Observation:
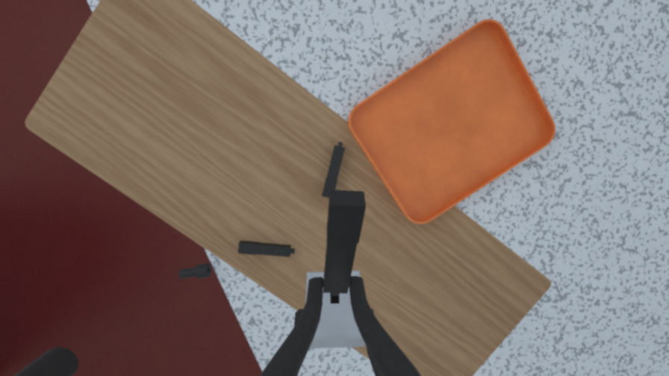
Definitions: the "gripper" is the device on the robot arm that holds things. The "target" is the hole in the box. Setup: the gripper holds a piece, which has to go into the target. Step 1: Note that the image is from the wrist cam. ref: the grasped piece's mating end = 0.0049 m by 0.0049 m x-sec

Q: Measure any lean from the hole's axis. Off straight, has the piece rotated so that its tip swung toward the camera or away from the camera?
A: Toward the camera

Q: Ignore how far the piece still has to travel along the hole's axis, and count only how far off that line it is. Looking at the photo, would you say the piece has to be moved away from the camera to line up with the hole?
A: Yes

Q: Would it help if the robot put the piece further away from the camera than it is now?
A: Yes

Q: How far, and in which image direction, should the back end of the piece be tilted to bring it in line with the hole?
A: 5° to the left
